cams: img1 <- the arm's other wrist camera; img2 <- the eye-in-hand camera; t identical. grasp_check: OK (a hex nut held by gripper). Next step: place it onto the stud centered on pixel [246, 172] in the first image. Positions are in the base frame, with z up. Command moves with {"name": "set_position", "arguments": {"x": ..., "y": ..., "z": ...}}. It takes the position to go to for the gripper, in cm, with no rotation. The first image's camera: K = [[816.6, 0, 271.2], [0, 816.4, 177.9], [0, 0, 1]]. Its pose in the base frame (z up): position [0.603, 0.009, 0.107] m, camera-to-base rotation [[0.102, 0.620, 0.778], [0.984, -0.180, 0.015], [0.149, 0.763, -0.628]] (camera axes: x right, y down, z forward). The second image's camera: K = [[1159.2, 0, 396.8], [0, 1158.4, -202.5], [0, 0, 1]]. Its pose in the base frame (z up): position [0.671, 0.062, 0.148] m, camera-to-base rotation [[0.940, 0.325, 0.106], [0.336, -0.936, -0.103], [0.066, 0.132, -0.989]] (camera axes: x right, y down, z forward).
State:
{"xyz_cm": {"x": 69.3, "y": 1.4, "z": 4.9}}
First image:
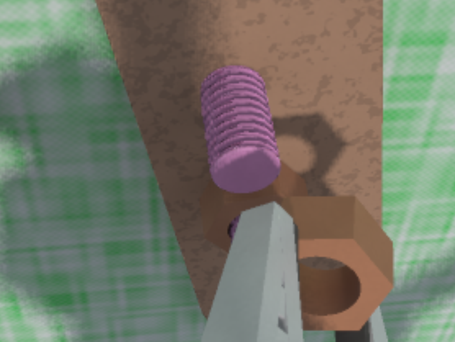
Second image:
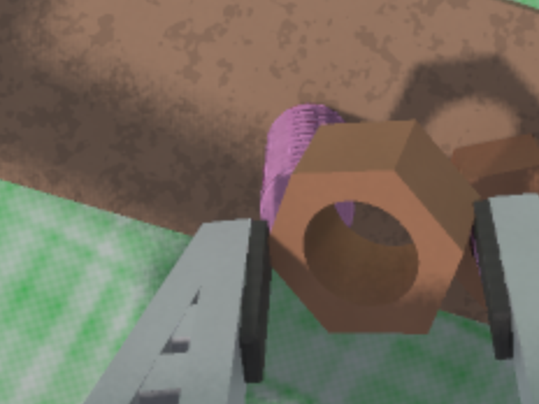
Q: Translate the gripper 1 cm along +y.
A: {"name": "set_position", "arguments": {"x": 69.3, "y": 2.4, "z": 4.9}}

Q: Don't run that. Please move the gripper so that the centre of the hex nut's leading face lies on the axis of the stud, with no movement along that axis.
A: {"name": "set_position", "arguments": {"x": 68.8, "y": 0.6, "z": 4.9}}
